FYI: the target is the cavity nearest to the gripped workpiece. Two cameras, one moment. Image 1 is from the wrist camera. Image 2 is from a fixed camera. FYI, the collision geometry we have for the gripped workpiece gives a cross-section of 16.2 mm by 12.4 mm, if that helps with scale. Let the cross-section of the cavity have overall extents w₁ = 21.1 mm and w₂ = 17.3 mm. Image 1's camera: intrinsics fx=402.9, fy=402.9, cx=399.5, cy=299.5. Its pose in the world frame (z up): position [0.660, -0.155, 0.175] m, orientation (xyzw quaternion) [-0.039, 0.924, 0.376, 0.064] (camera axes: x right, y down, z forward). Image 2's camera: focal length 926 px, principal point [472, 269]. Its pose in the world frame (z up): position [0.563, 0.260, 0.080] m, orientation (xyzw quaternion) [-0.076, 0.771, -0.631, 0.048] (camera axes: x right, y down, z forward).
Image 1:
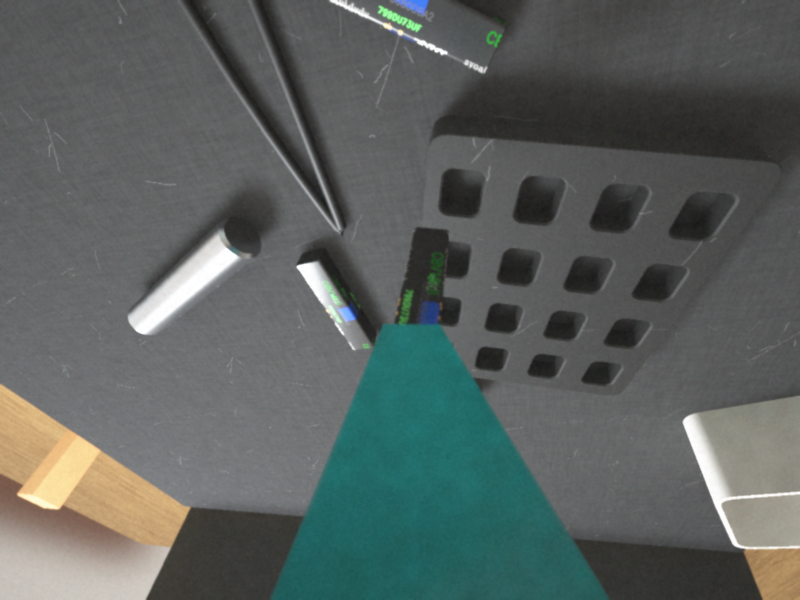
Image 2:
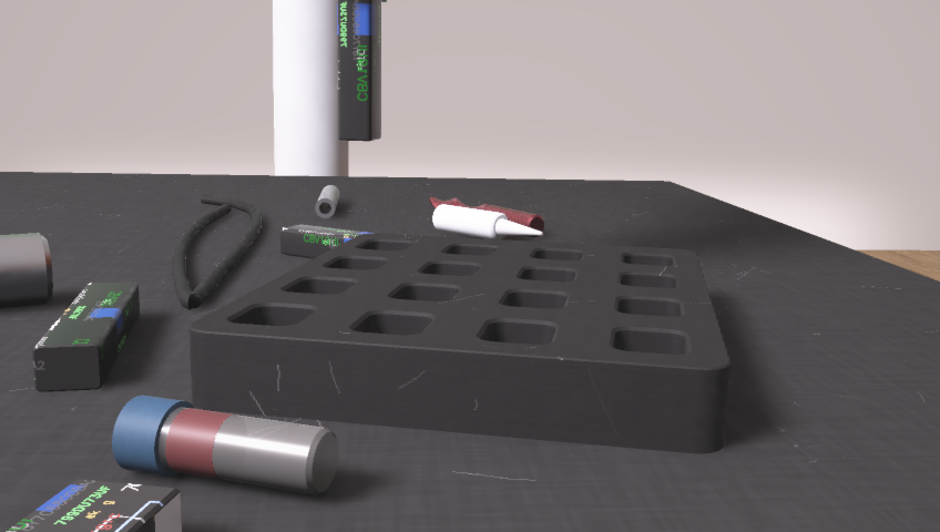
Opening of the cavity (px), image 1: [462, 194]
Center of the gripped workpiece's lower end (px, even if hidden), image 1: [430, 246]
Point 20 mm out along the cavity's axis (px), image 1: [460, 220]
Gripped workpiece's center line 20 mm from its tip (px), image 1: [424, 283]
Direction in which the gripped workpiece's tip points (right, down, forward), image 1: [0.15, -0.69, 0.71]
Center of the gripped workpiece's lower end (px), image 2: [360, 139]
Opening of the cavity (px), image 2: [385, 244]
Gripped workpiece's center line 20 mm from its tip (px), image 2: [359, 83]
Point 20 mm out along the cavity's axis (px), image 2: [385, 190]
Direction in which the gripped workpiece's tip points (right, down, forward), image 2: [-0.02, 0.98, 0.20]
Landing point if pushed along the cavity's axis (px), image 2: [360, 243]
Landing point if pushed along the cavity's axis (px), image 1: [439, 192]
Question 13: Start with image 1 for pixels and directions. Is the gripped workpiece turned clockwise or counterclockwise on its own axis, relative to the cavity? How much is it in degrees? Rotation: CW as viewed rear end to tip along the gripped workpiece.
1° counterclockwise
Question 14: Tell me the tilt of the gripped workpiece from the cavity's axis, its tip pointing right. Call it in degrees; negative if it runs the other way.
0
